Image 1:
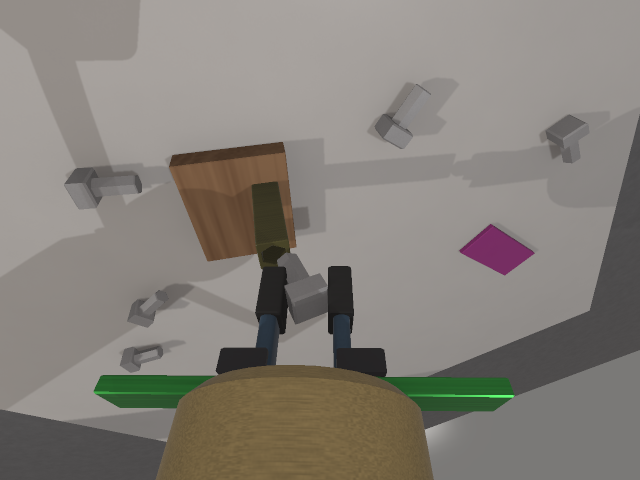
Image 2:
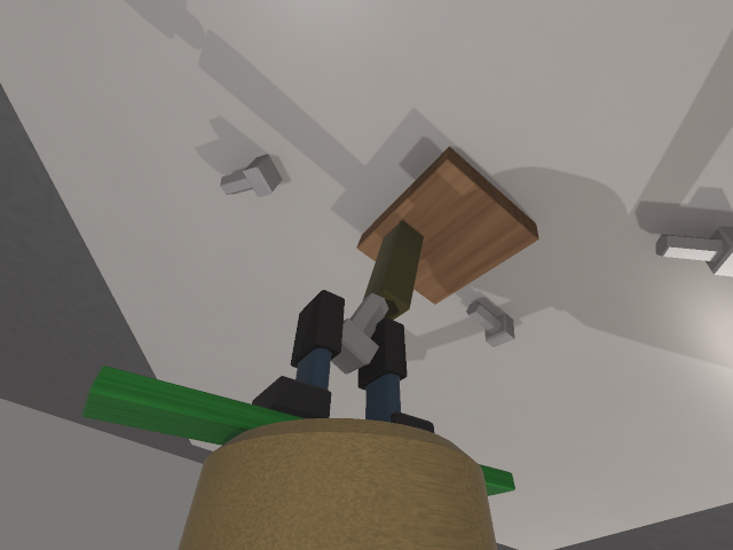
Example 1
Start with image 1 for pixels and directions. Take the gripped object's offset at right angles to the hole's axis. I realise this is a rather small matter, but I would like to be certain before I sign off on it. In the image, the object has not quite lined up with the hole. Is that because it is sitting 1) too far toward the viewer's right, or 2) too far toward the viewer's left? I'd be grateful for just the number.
1

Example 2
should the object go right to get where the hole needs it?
no

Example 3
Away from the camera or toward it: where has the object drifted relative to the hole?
Away from it

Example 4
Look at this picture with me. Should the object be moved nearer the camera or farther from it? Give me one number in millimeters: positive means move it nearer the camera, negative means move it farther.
+3 mm

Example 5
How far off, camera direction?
3 mm too far from the camera.

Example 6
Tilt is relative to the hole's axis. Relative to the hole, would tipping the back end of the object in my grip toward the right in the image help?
No

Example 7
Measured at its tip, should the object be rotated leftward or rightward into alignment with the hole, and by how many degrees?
Rightward, 13°

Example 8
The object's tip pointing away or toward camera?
away

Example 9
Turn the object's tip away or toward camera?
toward
